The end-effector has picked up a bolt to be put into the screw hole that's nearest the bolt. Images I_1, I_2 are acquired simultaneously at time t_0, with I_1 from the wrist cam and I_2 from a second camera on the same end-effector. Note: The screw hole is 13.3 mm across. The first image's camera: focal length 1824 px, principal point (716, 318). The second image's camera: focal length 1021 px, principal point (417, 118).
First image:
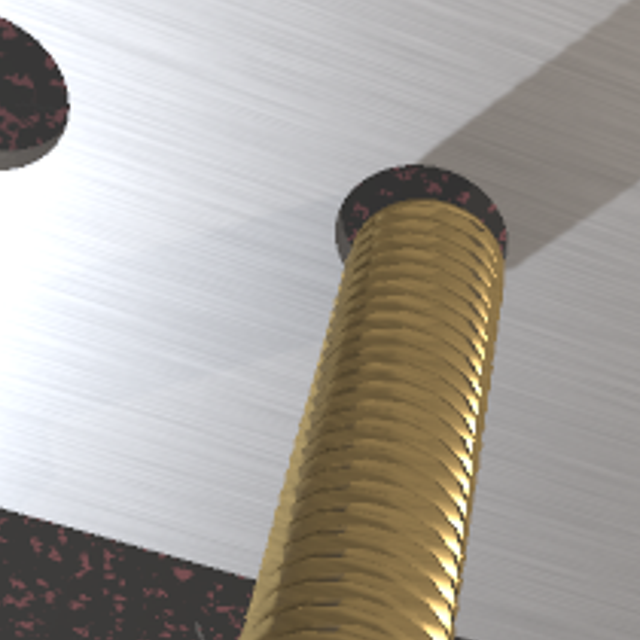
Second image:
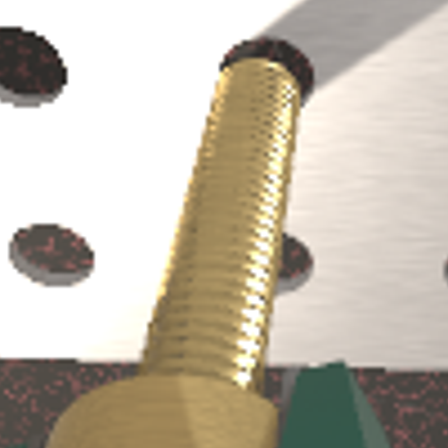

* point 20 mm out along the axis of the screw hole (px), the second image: (249, 163)
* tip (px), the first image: (428, 262)
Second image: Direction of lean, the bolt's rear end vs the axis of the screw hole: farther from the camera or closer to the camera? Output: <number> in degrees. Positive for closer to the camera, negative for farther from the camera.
0
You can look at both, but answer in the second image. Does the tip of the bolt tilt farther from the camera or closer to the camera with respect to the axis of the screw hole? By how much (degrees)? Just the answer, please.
0°
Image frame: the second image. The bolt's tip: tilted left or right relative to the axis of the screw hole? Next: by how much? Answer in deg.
0°
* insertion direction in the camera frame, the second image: [-0.02, -0.55, 0.83]
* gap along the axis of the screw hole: 3 mm
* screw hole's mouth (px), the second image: (266, 78)
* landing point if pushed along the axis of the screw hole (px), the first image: (432, 239)
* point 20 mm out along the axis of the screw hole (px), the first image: (388, 393)
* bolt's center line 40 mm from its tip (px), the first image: (351, 630)
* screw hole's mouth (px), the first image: (421, 240)
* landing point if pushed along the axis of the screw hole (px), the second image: (261, 81)
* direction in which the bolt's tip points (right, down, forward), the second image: [-0.02, -0.55, 0.83]
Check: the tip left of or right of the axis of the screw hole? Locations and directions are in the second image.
left
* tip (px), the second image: (258, 94)
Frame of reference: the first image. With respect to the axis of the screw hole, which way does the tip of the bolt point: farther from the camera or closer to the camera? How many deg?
0°
